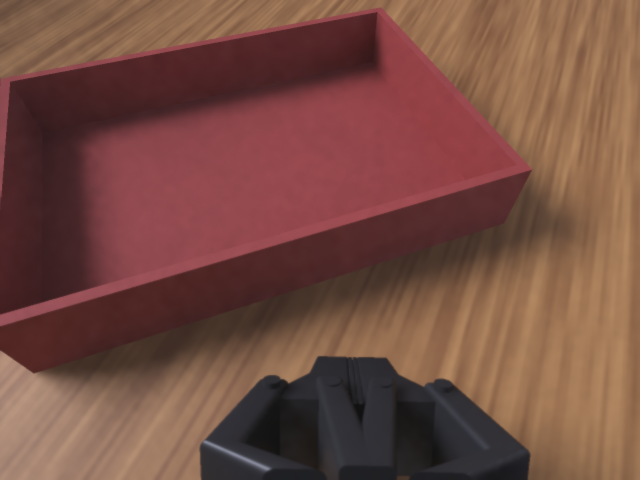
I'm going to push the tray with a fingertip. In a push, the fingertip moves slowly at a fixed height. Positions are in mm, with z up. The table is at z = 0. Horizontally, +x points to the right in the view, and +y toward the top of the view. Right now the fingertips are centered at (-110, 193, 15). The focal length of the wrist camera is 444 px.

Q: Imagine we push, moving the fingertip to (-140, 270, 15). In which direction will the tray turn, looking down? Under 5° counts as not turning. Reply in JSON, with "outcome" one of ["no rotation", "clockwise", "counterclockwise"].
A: {"outcome": "no rotation"}
